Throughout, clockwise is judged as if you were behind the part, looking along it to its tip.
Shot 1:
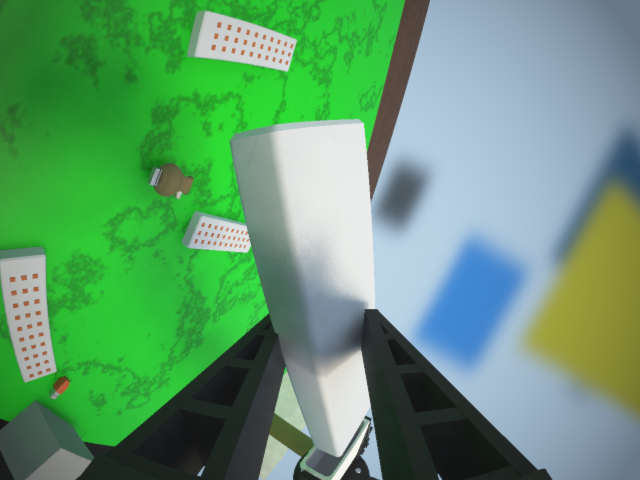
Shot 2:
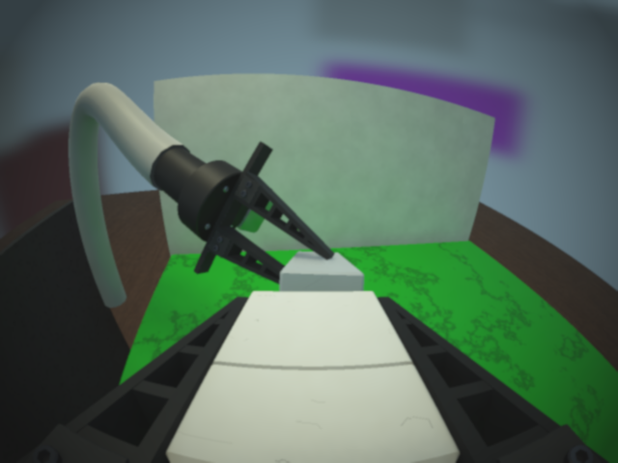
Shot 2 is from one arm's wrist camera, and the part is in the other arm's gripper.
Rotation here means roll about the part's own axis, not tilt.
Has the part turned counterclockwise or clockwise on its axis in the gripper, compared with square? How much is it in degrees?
29° clockwise

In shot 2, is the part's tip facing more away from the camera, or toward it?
toward

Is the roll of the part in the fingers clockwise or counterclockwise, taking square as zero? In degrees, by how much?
29° clockwise
